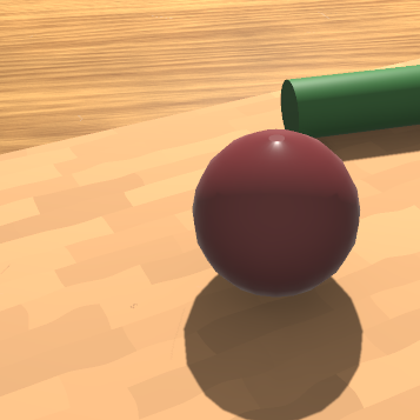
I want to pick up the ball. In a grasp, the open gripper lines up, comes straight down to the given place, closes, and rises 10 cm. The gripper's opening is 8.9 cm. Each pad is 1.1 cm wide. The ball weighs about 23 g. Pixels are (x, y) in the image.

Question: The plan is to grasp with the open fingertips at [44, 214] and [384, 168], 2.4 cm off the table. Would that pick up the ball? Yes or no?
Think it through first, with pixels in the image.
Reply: Way in: clear.
The fingers overlap it by 1.7 cm from their tips.
Width at the pads: 3.9 cm
Once gripped, the pads press on it about 15° from head-on.
Weight: about 23 g
Center of mass: [275, 213], 0.8 cm horizontally from the middle of where it's gripped
The pads can hold that.
Answer: Yes
